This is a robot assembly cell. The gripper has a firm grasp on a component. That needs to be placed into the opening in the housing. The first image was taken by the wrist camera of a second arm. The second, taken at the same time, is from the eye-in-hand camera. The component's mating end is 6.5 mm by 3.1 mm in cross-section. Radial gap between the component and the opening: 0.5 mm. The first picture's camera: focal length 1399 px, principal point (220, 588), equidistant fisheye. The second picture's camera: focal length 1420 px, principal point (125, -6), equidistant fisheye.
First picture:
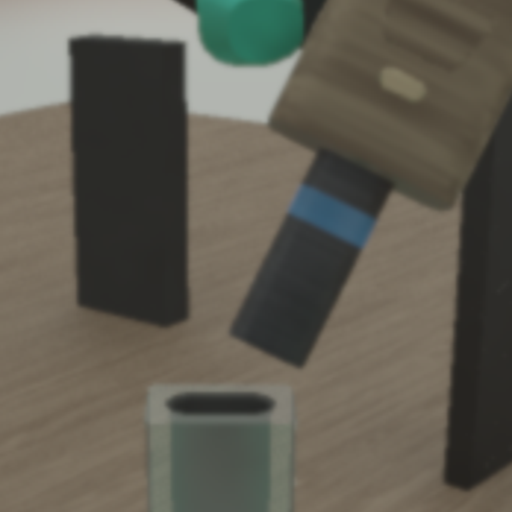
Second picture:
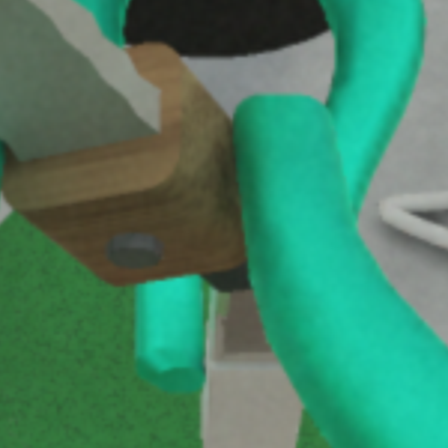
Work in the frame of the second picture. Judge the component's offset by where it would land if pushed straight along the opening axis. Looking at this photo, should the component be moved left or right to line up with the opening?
It should be moved right.
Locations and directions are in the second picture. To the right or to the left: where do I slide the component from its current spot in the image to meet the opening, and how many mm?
To the right, 2.3 mm
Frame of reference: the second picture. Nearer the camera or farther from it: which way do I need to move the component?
Farther from it.
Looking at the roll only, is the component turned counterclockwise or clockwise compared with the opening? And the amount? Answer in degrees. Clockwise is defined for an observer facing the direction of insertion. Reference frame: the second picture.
Clockwise, 5 degrees
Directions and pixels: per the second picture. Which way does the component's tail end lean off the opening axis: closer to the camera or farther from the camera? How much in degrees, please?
Closer, 19 degrees
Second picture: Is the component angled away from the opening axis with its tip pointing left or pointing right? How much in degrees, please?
Right, 23 degrees
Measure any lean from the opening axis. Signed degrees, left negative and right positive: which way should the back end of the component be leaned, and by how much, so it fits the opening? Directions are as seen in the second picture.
+23°
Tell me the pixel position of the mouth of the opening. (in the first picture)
(220, 403)
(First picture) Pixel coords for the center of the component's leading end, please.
(264, 351)
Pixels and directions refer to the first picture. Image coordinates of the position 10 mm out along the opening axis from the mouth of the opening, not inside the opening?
(220, 273)
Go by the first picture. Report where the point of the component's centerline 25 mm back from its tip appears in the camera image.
(407, 66)
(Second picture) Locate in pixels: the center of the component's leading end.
(243, 276)
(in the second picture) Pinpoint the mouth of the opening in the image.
(272, 232)
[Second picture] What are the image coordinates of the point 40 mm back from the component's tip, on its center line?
(44, 82)
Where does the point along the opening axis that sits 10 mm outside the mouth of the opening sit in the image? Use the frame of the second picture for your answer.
(281, 164)
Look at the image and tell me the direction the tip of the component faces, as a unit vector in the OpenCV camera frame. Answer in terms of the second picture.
[0.43, 0.51, 0.74]
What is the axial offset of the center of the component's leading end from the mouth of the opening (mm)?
1.6 mm
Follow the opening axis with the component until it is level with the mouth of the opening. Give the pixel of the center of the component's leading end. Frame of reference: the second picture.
(242, 286)
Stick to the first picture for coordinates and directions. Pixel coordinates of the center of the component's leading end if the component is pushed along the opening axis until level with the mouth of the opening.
(264, 370)
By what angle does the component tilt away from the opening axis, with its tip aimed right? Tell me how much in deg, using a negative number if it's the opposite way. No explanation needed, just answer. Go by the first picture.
-26
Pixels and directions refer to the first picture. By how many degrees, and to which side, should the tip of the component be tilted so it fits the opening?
26° to the right
